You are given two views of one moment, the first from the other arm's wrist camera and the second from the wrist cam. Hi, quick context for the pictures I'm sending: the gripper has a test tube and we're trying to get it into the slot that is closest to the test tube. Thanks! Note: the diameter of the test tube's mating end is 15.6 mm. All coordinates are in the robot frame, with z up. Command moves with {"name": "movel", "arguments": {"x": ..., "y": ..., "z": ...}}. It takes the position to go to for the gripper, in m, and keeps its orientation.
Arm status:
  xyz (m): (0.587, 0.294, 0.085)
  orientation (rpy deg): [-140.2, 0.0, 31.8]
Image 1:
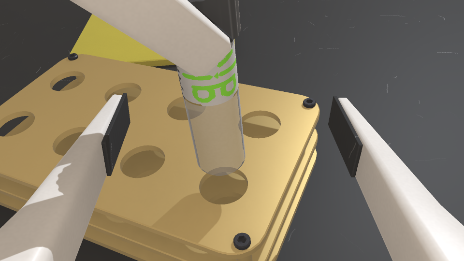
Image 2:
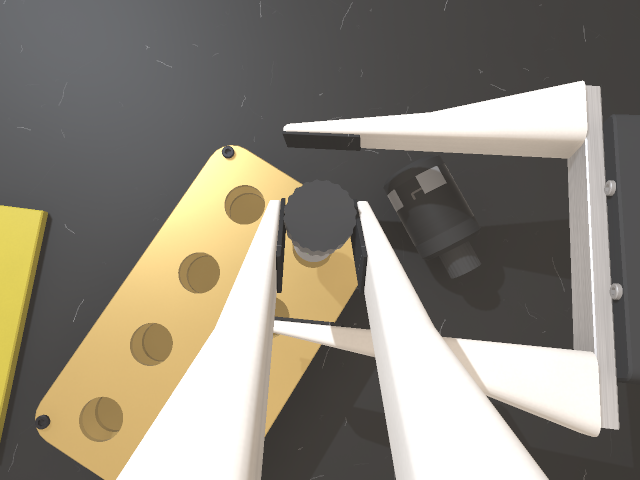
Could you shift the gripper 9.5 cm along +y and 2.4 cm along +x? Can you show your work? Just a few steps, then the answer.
Now at (0.587, 0.294, 0.085)
Move by (0.024, 0.095, 0.000)
x: 0.587 + 0.024 = 0.611
y: 0.294 + 0.095 = 0.389
z: 0.085 + 0.000 = 0.085
Answer: {"name": "movel", "arguments": {"x": 0.611, "y": 0.389, "z": 0.085}}
